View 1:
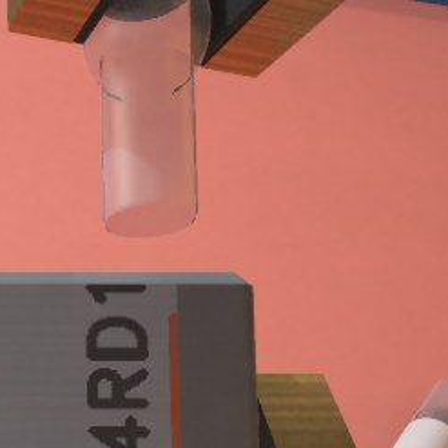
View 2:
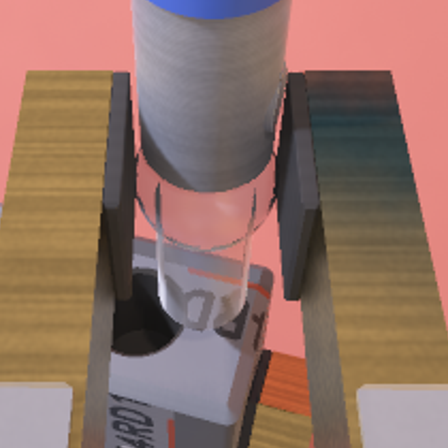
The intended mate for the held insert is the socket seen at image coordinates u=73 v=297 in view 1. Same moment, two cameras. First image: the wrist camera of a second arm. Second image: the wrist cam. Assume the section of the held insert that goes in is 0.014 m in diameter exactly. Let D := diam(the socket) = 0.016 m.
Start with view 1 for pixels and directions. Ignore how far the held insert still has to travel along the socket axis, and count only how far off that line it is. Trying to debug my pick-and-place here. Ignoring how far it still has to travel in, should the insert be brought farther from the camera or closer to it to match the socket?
Closer

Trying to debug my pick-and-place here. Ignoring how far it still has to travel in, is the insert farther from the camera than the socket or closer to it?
Farther

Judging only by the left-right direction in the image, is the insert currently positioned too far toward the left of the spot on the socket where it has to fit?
No

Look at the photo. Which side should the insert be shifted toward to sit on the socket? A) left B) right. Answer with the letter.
A

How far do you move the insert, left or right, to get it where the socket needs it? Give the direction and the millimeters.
11.3 mm left
